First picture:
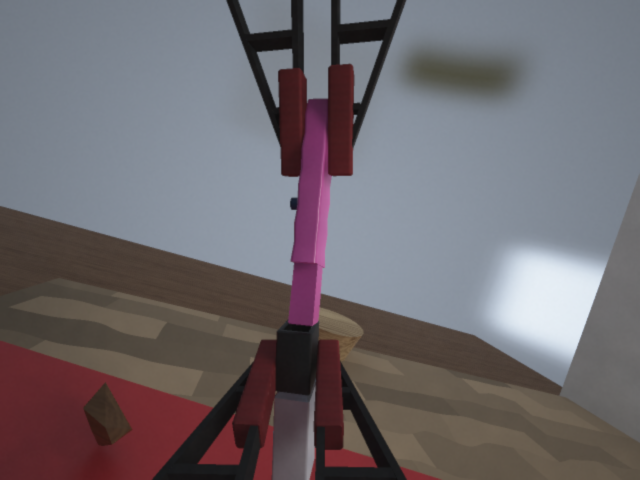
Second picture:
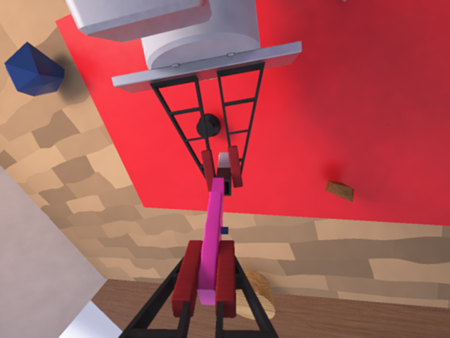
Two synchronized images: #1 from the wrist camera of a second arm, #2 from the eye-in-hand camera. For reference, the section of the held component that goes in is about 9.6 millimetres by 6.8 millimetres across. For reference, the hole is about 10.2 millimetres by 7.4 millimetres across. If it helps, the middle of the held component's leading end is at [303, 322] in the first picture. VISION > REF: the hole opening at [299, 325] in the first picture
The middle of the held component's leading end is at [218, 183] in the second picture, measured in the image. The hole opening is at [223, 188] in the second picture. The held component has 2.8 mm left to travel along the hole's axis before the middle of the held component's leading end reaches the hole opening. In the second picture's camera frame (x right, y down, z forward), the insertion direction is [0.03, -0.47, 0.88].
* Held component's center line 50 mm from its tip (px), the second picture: [211, 259]
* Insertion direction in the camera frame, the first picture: [-0.04, 1.00, 0.02]
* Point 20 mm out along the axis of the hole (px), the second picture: [222, 207]
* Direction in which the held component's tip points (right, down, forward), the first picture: [-0.08, 0.98, -0.17]
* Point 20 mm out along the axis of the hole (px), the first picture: [301, 260]
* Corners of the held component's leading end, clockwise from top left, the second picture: [213, 177], [223, 177], [224, 188], [214, 188]
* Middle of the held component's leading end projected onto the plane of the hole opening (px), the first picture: [303, 332]
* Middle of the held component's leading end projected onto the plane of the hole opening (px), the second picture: [219, 180]
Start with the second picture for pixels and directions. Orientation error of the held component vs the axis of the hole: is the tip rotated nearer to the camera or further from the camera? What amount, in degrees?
Nearer, 11.0 deg
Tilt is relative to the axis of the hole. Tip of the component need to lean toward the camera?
No
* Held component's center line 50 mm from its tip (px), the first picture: [318, 158]
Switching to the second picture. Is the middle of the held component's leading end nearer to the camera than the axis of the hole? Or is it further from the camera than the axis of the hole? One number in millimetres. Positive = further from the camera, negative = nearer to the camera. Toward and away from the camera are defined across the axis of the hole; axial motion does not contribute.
-5.7
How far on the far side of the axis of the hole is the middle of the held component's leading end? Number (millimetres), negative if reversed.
-5.7
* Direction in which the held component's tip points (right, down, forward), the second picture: [0.04, -0.63, 0.77]
